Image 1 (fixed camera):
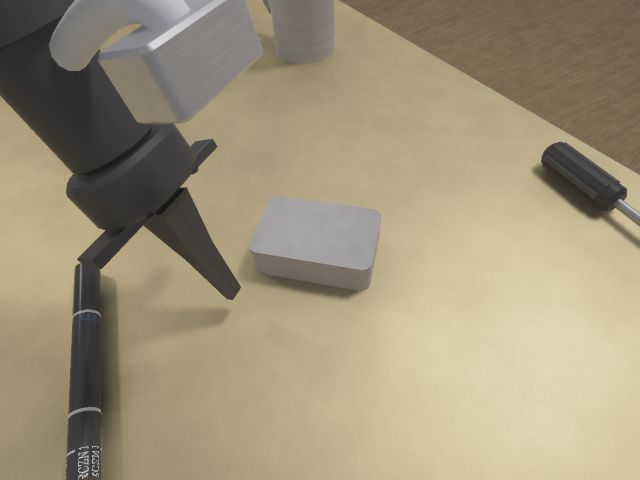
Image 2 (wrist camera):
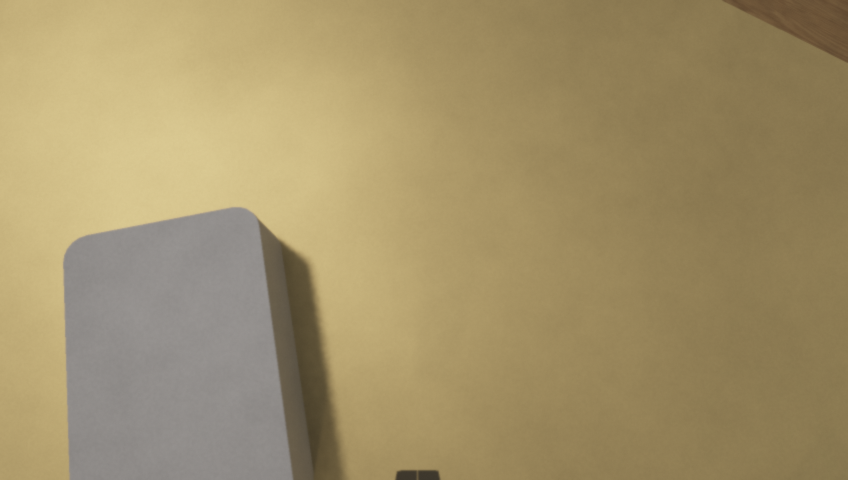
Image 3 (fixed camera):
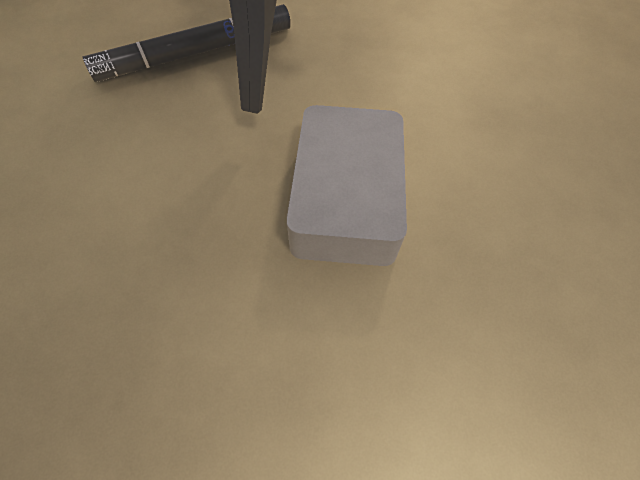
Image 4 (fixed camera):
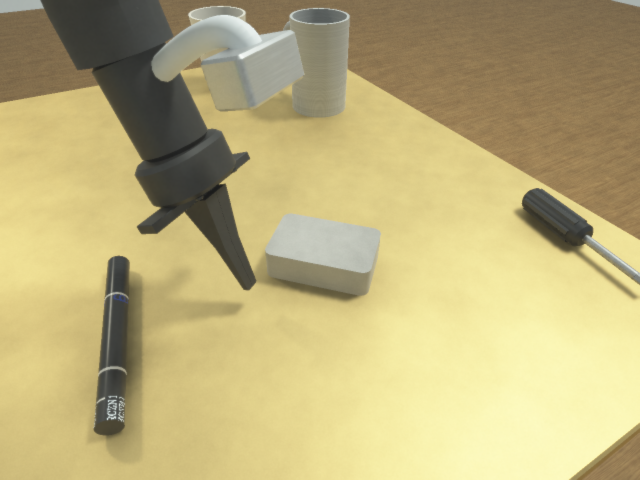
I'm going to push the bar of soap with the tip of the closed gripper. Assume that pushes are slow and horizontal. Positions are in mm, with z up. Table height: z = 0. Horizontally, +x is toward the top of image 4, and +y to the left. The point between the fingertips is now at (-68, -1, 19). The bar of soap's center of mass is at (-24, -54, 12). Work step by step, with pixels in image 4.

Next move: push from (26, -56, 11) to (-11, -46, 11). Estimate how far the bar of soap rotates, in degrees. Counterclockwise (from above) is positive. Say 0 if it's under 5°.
Center of mass: (324, 252)
Path: (326, 215) to (314, 242)
Looking along the push, its line passes 11 mm right of the center of mass.
Pushing on the right turns it counterclockwise.
Answer: 15
